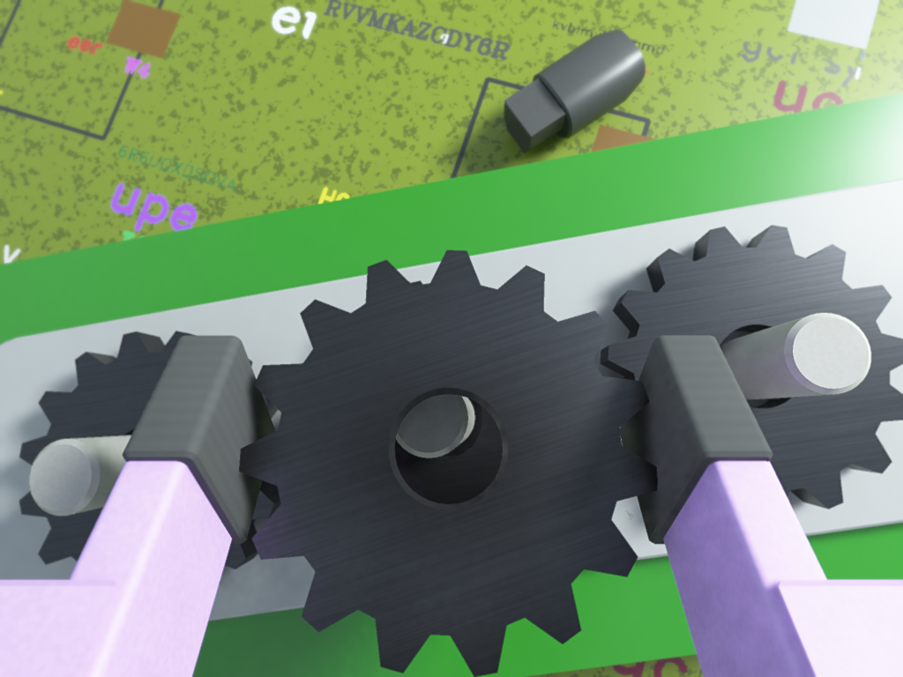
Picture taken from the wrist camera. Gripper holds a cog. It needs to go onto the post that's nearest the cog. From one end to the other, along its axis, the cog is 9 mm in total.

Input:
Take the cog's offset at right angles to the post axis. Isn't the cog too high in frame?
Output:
No
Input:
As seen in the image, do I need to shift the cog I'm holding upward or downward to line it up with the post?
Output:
upward
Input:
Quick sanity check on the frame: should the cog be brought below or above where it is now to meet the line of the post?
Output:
Above
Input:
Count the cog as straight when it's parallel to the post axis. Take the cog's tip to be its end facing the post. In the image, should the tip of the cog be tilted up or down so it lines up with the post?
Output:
up
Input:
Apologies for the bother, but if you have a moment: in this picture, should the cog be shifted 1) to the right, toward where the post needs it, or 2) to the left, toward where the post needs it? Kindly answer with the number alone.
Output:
2
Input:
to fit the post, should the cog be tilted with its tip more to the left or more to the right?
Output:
right
